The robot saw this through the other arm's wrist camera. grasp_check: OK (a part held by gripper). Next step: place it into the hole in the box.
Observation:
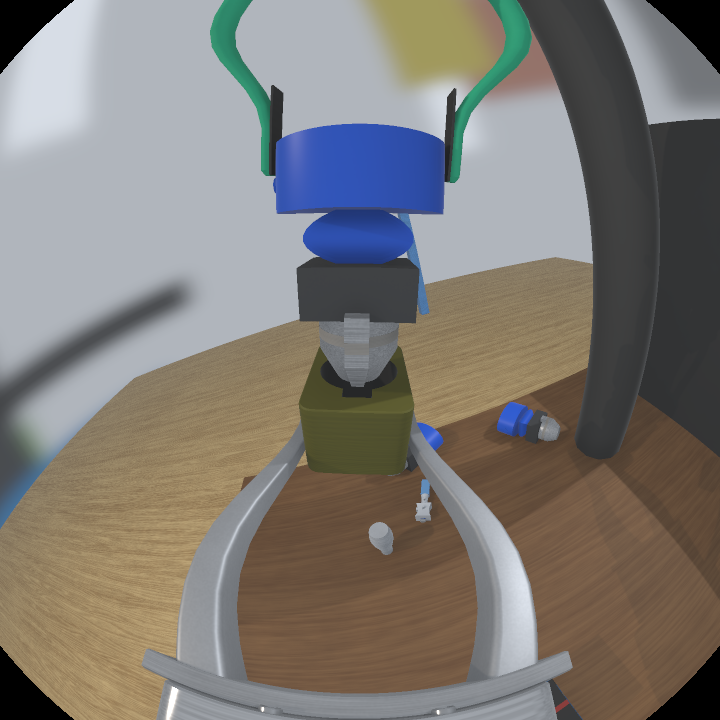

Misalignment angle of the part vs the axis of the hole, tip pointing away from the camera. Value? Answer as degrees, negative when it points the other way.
0
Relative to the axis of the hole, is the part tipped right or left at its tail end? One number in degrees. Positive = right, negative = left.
0
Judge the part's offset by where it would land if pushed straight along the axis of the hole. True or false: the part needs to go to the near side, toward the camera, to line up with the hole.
False
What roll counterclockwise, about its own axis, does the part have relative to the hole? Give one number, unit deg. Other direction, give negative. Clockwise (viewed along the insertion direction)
0
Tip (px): [358, 371]
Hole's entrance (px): [358, 369]
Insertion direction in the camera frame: [-0.01, 0.89, 0.45]
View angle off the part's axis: 61°
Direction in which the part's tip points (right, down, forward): [-0.01, 0.89, 0.45]
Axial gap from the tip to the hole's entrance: 2.6 mm
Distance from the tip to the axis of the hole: 6.7 mm
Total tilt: 0°
